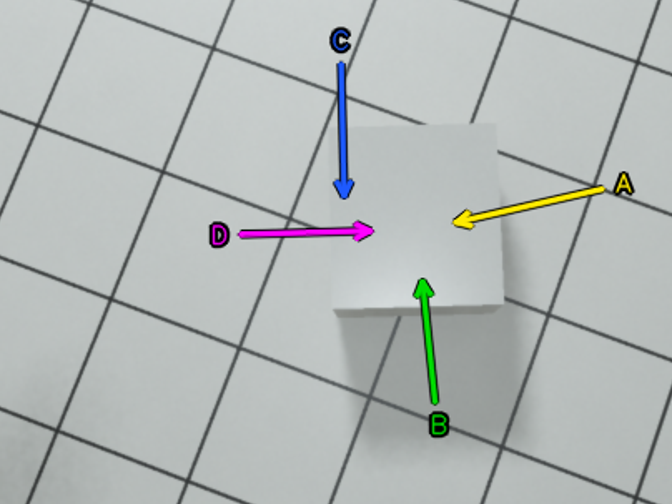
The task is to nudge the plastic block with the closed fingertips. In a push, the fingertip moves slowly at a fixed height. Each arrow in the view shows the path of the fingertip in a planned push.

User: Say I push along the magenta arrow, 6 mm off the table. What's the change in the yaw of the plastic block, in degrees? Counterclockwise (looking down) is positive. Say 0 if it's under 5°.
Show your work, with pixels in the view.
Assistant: The push goes from [241, 234] to [369, 230].
In the view, it goes mostly right.
The center of mass is at [413, 224]. Projected to the push's height, it's at [412, 231].
The push's line passes through the center of mass.
Pushing right, through the center of mass, slides it with almost no turn.
Answer: 0
